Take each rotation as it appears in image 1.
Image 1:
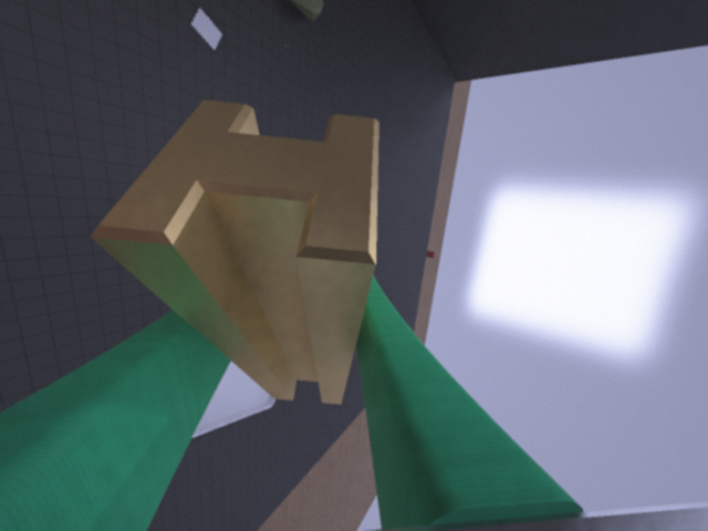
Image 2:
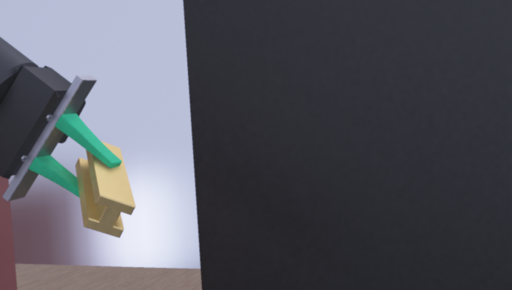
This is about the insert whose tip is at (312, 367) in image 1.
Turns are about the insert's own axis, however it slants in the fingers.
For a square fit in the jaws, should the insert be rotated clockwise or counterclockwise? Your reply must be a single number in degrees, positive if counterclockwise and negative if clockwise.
6
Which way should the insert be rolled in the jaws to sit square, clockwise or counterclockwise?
counterclockwise
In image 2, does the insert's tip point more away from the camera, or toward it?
toward
